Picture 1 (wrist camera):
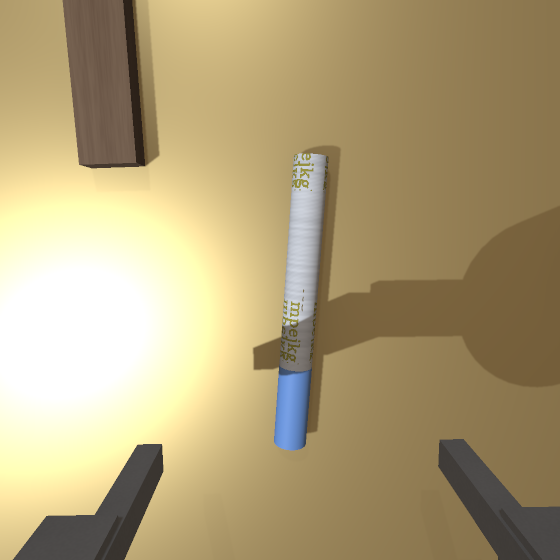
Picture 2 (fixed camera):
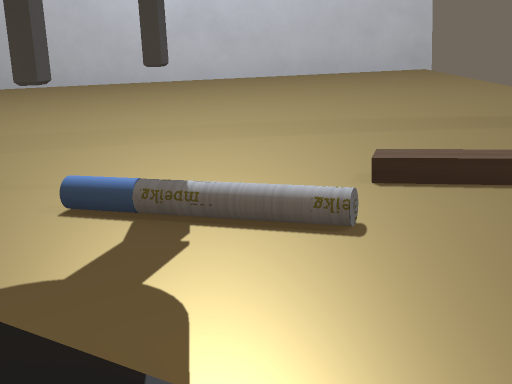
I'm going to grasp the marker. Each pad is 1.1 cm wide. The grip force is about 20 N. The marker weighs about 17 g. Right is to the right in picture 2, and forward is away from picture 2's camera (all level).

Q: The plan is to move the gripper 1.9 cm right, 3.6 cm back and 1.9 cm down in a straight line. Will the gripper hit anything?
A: No.
